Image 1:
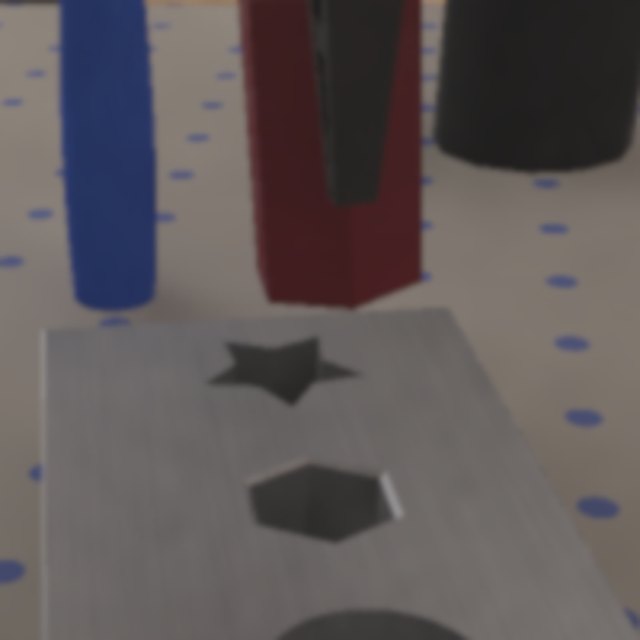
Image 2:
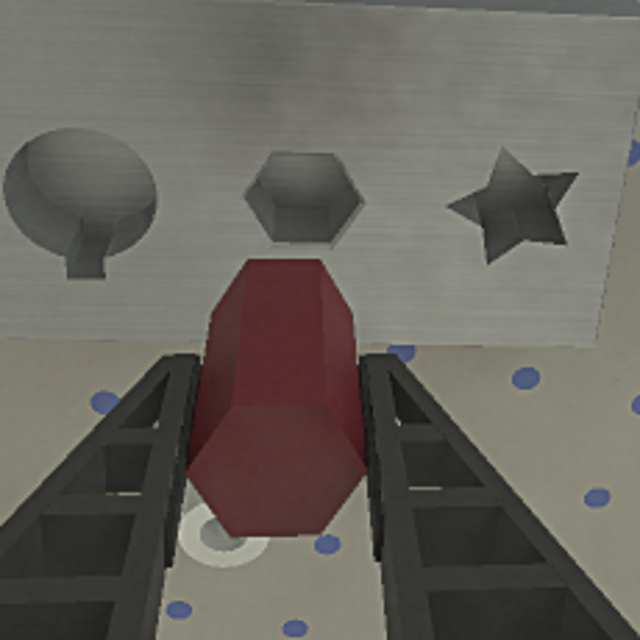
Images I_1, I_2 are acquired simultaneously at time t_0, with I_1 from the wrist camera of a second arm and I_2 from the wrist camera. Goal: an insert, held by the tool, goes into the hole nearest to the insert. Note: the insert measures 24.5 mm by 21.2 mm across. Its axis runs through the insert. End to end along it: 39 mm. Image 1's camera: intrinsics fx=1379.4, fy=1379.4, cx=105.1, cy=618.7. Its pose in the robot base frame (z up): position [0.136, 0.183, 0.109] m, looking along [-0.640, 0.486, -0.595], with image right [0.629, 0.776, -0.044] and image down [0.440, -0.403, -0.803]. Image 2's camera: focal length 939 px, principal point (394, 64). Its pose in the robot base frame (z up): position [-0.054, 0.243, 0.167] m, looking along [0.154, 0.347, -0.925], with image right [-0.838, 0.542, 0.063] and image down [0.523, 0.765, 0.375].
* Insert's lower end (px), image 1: (337, 276)
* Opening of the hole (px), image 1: (321, 497)
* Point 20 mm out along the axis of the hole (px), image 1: (327, 383)
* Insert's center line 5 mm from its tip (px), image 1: (336, 241)
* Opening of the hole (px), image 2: (302, 201)
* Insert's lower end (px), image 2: (282, 313)
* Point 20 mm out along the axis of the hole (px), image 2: (300, 255)
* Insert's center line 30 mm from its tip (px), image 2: (278, 427)
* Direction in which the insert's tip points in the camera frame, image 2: [-0.10, -0.29, 0.95]
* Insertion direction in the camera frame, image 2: [-0.06, -0.37, 0.92]
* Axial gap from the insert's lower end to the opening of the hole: 38 mm
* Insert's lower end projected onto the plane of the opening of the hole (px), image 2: (290, 201)
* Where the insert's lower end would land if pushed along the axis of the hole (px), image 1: (324, 505)

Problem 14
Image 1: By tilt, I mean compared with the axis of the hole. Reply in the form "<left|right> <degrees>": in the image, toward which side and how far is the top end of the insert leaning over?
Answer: left 5

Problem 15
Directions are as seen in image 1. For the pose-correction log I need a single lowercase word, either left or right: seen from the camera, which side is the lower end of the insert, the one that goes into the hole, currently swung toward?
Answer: right

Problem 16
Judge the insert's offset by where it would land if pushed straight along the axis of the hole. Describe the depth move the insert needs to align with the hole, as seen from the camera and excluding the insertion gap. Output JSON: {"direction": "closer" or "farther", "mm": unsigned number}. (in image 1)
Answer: {"direction": "farther", "mm": 2}
